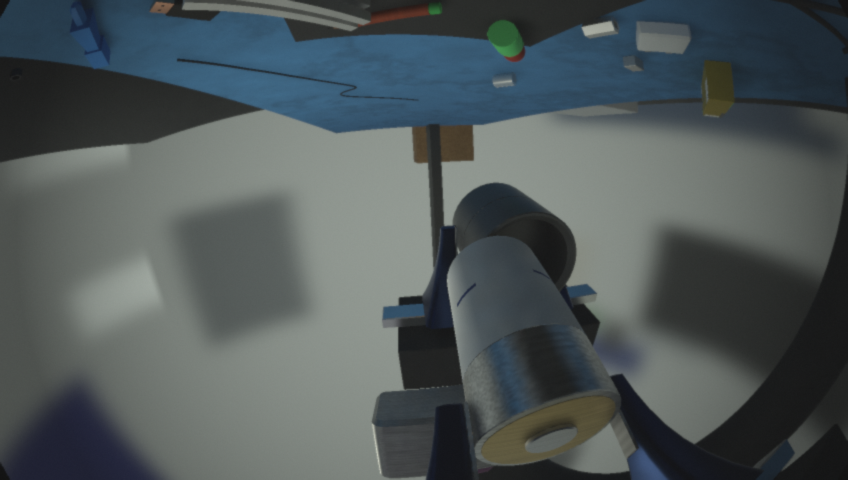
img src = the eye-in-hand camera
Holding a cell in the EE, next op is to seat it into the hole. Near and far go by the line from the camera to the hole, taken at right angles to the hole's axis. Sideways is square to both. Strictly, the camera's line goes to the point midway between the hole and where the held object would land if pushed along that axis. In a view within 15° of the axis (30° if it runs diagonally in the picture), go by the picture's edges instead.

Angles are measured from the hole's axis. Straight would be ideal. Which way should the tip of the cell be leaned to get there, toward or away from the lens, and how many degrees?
Away from the lens, 2°

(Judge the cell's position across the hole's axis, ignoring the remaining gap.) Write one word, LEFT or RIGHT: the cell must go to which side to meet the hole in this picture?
RIGHT

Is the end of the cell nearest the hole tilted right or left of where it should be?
right
